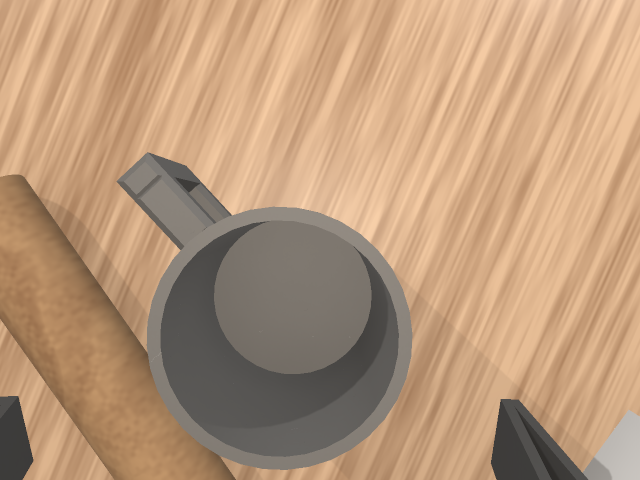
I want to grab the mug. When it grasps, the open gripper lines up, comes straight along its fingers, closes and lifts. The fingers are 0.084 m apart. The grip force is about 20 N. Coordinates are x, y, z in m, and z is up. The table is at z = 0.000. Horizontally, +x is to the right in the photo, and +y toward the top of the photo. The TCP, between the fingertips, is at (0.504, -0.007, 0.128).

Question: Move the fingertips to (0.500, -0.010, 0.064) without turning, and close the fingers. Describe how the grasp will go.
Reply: It's held firmly, and lifts cleanly.

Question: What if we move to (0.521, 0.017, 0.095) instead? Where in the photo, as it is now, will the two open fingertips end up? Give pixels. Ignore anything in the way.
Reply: (170, 275) and (531, 278)

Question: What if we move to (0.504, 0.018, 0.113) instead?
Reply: (63, 279) and (479, 281)
